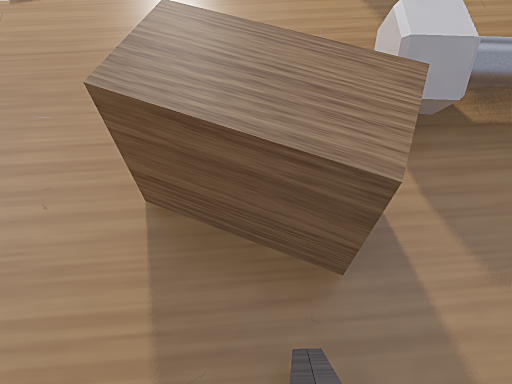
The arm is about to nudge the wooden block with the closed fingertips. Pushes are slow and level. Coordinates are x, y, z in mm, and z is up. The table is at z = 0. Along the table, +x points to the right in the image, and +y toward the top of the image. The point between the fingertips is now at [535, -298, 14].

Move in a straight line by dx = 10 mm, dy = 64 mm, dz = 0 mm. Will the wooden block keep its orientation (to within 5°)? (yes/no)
no

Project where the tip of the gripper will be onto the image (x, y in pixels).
[318, 193]

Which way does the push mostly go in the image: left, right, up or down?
up

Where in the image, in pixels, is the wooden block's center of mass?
[258, 146]

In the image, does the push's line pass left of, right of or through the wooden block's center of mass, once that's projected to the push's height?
Right of it

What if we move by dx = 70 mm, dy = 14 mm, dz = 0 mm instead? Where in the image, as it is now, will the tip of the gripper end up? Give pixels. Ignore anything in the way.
[504, 315]

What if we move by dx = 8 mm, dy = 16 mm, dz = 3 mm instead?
[327, 306]

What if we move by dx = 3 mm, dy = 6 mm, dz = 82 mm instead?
[395, 242]

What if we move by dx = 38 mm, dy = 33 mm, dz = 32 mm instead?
[435, 224]
